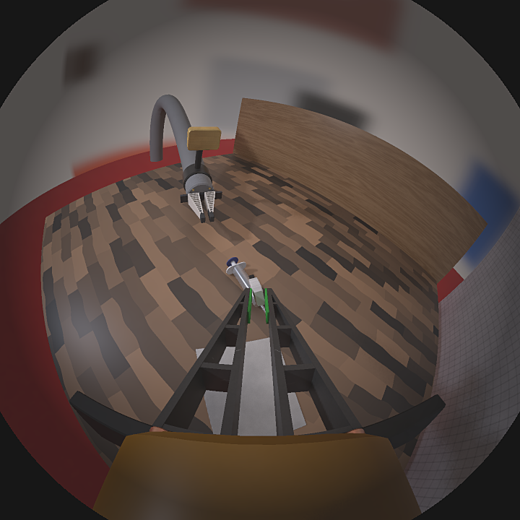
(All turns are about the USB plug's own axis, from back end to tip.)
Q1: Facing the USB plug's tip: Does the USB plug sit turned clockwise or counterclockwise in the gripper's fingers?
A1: clockwise
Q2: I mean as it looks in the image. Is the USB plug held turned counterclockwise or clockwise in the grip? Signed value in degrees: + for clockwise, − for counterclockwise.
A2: -14
